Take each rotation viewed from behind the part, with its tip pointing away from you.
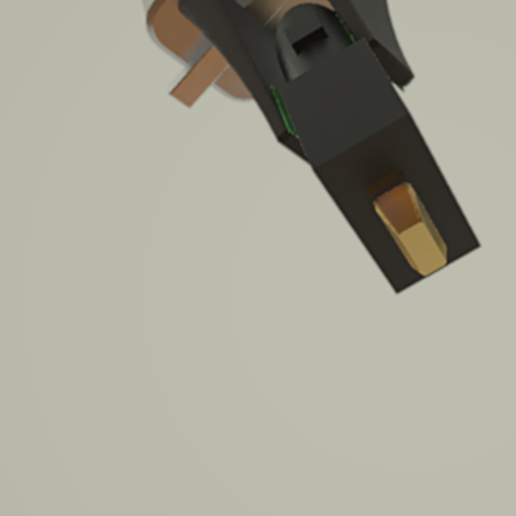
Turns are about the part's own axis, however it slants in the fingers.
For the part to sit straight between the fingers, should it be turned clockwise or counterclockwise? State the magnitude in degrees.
clockwise, 18°
